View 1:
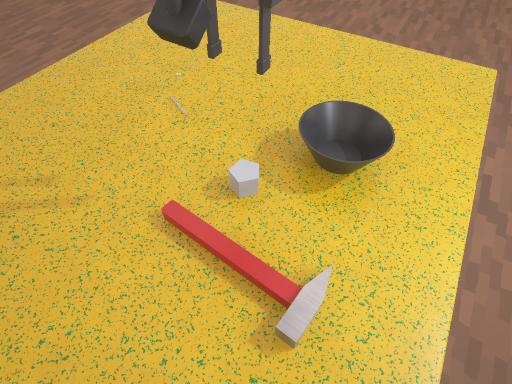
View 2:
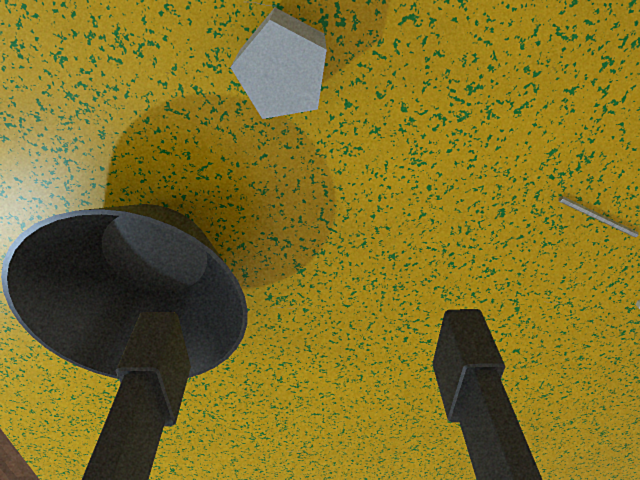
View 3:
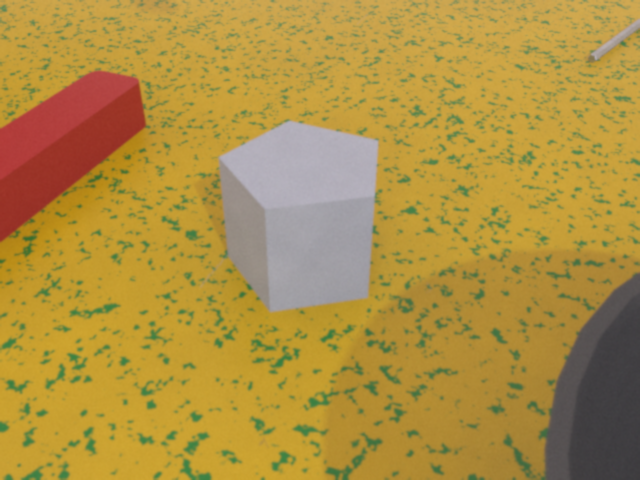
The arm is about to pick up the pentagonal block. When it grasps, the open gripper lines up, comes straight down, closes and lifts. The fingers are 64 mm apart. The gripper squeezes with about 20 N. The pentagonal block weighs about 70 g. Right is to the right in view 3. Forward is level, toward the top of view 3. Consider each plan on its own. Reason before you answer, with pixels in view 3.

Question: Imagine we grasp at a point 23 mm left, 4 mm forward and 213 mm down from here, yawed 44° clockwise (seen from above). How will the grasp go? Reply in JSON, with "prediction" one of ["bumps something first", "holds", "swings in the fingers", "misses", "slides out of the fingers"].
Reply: Open fingertips: [217, 248] and [369, 196]
Their height above the table: 7 mm
Way in: clear.
The fingers overlap it by 34 mm from their tips.
Width at the pads: 46 mm
Once gripped, the pads press on it about 20° from head-on.
Weight: about 70 g
Center of mass: [305, 214], 15 mm horizontally from the middle of where it's gripped
The pads can hold that.
Answer: {"prediction": "holds"}

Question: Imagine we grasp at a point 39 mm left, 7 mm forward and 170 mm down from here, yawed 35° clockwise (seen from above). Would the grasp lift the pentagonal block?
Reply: Open fingertips: [164, 144] and [323, 87]
Their height above the table: 49 mm
Way in: clear.
Between the pads: nothing. They close 8 mm short of it.
Answer: No.

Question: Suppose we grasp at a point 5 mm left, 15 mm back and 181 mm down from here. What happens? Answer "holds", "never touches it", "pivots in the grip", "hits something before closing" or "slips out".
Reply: Open fingertips: [326, 237] and [373, 130]
Their height above the table: 38 mm
Way in: clear.
The fingers overlap it by 3 mm from their tips.
Width at the pads: 44 mm
Once gripped, the pads press on it about 20° from head-on.
Weight: about 70 g
Center of mass: [305, 214], 15 mm horizontally from the middle of where it's gripped
The pads can hold that.
Answer: holds

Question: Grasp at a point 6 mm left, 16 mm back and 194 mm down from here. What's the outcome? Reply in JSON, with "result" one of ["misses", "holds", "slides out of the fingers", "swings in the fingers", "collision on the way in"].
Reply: Open fingertips: [323, 271] and [369, 160]
Their height above the table: 26 mm
Way in: clear.
The fingers overlap it by 15 mm from their tips.
Width at the pads: 44 mm
Once gripped, the pads press on it about 20° from head-on.
Weight: about 70 g
Center of mass: [305, 214], 16 mm horizontally from the middle of where it's gripped
The pads can hold that.
Answer: {"result": "holds"}
